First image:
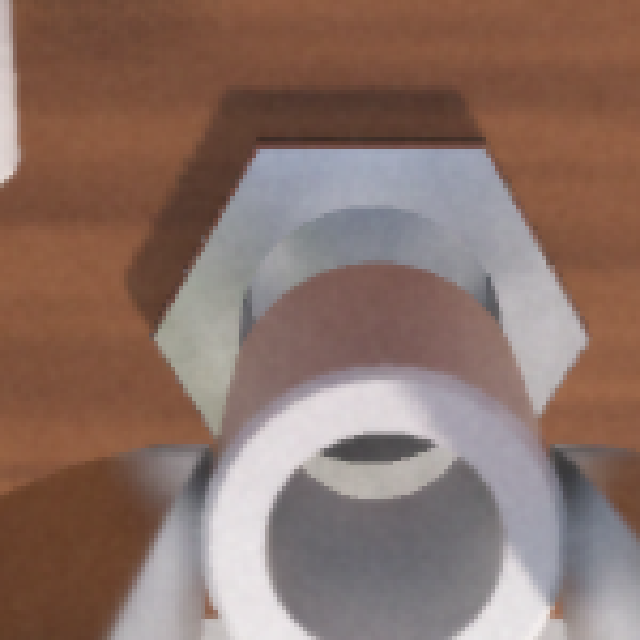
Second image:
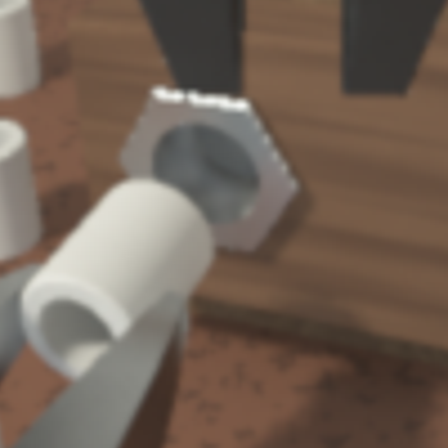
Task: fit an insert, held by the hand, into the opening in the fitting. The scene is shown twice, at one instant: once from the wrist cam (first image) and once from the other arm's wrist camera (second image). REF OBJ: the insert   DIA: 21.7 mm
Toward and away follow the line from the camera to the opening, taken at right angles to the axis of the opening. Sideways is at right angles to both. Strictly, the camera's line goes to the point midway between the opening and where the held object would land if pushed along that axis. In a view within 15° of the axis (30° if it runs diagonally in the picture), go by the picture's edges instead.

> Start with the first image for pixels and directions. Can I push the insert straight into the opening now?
Yes. It's lined up and straight, so guide it straight in.
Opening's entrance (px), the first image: (370, 337)
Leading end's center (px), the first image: (375, 408)
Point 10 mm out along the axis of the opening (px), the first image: (372, 368)
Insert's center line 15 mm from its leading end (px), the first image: (379, 471)
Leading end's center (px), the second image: (156, 234)
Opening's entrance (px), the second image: (204, 174)
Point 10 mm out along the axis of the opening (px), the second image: (182, 202)
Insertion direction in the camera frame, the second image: [0.35, -0.63, 0.70]
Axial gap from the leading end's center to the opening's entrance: 21.0 mm
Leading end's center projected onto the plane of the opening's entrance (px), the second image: (204, 174)
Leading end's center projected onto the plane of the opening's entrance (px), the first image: (371, 337)
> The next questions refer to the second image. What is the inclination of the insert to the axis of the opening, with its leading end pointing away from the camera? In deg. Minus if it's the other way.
0
